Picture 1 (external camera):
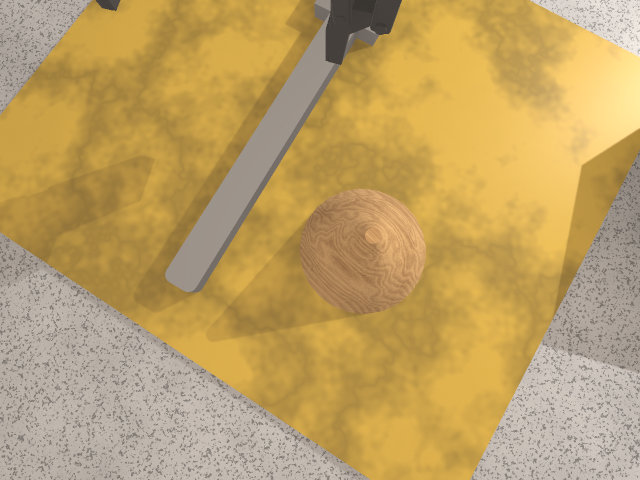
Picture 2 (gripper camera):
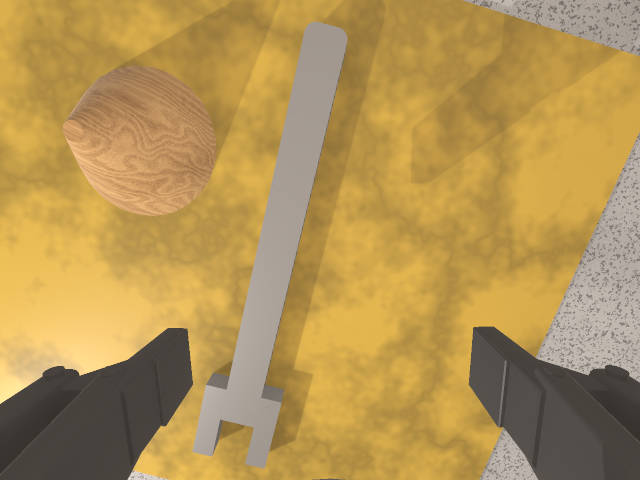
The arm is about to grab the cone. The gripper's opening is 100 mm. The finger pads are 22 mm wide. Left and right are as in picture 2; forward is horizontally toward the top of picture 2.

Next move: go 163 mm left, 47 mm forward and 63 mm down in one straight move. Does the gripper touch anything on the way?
Yes
